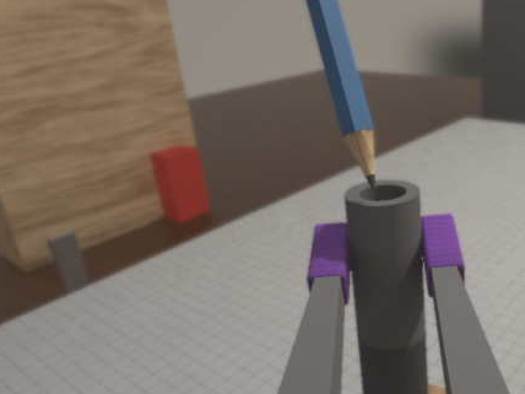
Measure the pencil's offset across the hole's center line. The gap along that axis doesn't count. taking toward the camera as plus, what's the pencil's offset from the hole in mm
+7 mm

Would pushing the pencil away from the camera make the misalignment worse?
No

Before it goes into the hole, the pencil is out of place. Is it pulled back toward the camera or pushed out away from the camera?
Pulled back

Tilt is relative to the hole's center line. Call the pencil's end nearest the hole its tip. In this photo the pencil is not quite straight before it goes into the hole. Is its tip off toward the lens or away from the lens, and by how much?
Toward the lens, 25°

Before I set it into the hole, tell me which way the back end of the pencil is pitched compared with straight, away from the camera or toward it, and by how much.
Away from the camera by 25°

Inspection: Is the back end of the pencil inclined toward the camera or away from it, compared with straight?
The back end is inclined 25° away from the camera.

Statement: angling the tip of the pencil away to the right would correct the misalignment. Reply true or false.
false

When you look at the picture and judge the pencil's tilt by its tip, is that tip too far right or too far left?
The tip is too far right.

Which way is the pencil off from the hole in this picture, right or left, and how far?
Left, 2 mm

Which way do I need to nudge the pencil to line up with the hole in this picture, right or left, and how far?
Right, 2 mm
